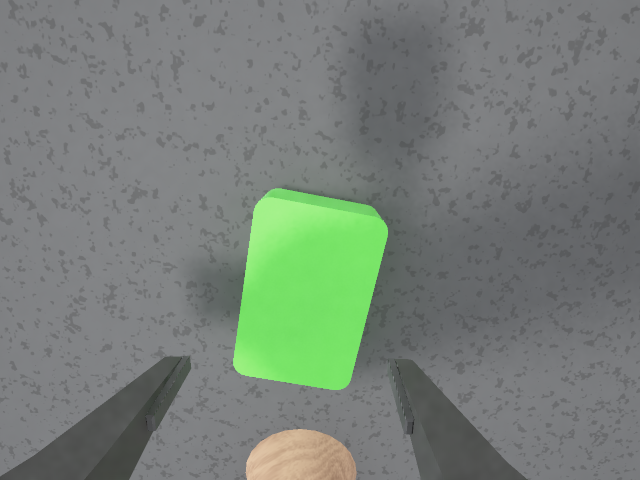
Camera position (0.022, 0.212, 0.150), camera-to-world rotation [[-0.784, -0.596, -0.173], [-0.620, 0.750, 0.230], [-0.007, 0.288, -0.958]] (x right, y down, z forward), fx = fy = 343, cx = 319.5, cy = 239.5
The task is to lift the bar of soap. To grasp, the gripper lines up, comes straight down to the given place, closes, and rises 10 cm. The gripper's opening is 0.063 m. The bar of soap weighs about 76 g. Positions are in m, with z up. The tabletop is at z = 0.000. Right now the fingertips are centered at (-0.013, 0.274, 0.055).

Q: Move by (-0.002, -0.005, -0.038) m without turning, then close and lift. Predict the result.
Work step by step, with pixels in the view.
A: Open fingertips: (233, 300) and (381, 302)
Their height above the table: 0.018 m
Way in: clear.
The fingers overlap it by 0.006 m from their tips.
Width at the pads: 0.052 m
Once gripped, the pads press on it about 10° from head-on.
Weight: about 76 g
Center of mass: (307, 289), 0.003 m horizontally from the middle of where it's gripped
The pads can hold that.
Answer: It's held firmly, and lifts cleanly.
